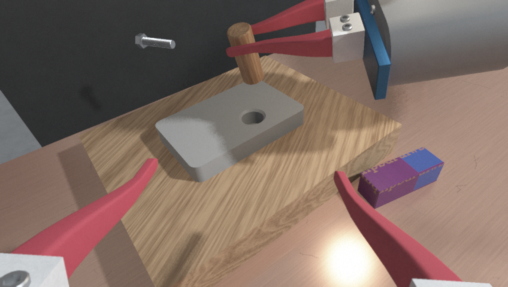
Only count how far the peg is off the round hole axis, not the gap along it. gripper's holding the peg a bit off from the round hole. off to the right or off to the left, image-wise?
to the right
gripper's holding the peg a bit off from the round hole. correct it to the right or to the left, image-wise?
to the left
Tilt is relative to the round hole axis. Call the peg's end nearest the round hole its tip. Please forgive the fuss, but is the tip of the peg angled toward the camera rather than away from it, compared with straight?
No
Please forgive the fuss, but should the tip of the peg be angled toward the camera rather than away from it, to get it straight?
Yes
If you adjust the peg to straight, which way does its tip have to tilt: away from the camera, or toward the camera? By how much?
Toward the camera, 12 degrees
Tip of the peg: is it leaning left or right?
Right.
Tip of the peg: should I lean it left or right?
Left.
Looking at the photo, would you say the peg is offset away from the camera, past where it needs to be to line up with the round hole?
Yes
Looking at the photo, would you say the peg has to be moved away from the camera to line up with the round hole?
No
